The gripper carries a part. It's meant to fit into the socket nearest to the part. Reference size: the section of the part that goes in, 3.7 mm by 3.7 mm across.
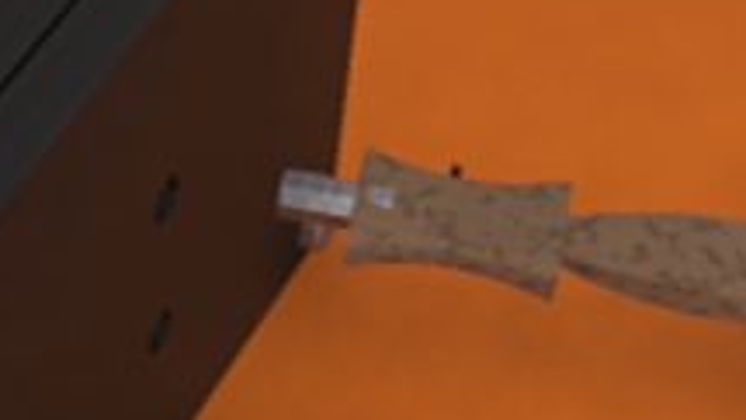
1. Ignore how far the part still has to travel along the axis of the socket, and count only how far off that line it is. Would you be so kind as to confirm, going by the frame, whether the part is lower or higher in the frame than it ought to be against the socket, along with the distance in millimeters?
Higher, 3.9 mm
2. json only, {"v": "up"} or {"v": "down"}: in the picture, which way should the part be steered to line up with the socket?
{"v": "down"}
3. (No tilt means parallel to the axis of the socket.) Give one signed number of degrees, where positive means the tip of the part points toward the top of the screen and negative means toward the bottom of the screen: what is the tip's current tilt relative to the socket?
-12
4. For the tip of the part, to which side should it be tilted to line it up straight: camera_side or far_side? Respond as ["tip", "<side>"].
["tip", "far_side"]
